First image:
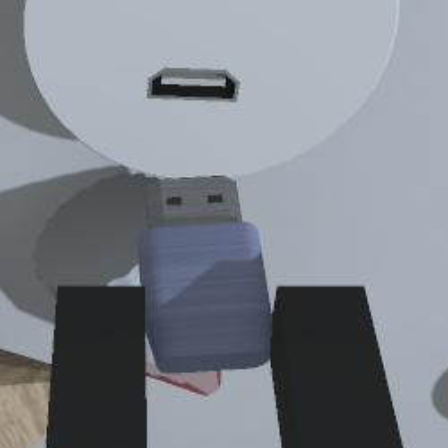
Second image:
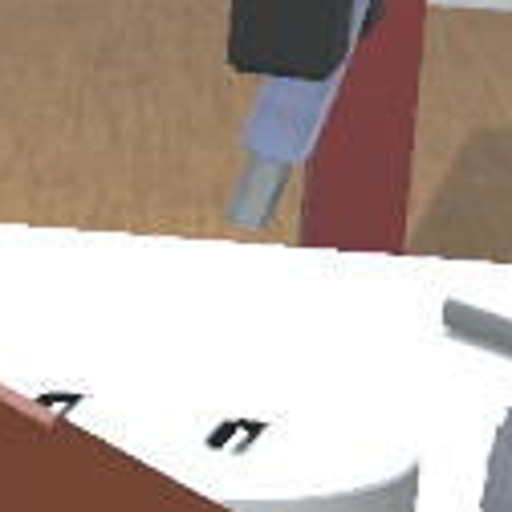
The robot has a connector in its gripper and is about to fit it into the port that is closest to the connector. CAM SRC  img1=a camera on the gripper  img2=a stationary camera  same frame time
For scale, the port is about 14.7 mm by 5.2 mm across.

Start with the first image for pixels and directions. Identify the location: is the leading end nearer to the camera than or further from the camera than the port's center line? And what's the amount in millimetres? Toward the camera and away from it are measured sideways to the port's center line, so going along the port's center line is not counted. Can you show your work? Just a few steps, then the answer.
The first image: leading end at (190, 184), port at (193, 84)
The second image: leading end at (246, 219), port at (234, 435)
Let g be the gap along the axis, d the offset away from the first image's camera, and s the offset to the right in the first image
s ≈ -1.8 mm
In the first image it looks 15.0 mm out along the axis: 0.57 g + 0.82 d + 0.01 s = 15.0
In the second image it looks 25.7 mm out along the axis: 0.96 g - 0.01 d + 0.28 s = 25.7
Solving: g = 27.3 mm, d = -0.7 mm
Final answer: 0.7 mm nearer
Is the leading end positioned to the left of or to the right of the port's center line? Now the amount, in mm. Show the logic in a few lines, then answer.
Leading end at (190, 184), port at (193, 84)
Gap along the axis ≈ 27.3 mm
Pushed straight in, it lands at (183, 82)
Its miss has a component of 10.1 px to the left
Scale that way ≈ 5.74 px/mm
Offset = 10.1 / 5.74 = 1.8 mm
Final answer: 1.8 mm left
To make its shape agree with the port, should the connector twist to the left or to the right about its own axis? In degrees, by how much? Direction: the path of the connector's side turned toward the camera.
3° right
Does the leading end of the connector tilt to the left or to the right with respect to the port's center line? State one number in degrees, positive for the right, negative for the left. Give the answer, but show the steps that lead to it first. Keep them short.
Leading end at (190, 184)
20 mm back along its center line: (205, 300)
If it were straight, that would be at (197, 278)
The difference has a component of 6.1 px to the right
At about 7.09 px/mm, that's 6.1 / 7.09 = 0.9 mm
Its tail end leans asin(0.9 / 20) = 3° that way, so its leading end points to the left
Final answer: -3
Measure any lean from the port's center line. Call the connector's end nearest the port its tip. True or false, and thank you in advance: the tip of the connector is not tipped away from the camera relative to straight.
True
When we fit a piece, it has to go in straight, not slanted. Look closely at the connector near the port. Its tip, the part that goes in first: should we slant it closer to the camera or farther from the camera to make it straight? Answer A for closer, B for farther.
B
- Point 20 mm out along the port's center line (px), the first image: (199, 156)
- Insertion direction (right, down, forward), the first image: [0.00, -0.71, 0.71]
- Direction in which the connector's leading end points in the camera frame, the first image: [-0.07, -0.88, 0.47]
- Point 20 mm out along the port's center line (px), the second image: (248, 275)
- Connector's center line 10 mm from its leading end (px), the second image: (277, 142)
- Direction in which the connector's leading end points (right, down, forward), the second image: [-0.35, 0.92, 0.18]
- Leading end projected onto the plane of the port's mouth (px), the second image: (228, 438)
